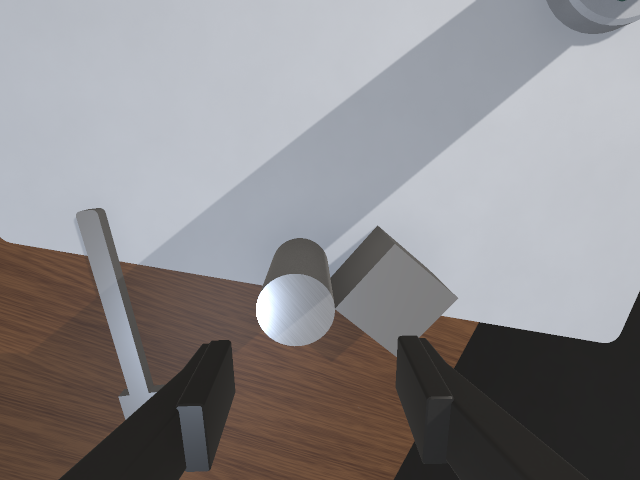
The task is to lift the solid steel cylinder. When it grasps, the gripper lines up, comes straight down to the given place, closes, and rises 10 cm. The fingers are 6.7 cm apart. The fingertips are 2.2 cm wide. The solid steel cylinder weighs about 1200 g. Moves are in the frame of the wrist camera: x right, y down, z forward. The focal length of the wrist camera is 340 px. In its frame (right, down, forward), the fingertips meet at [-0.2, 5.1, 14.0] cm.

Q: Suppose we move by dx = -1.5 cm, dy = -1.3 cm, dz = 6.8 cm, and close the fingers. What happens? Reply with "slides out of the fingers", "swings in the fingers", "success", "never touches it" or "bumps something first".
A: success
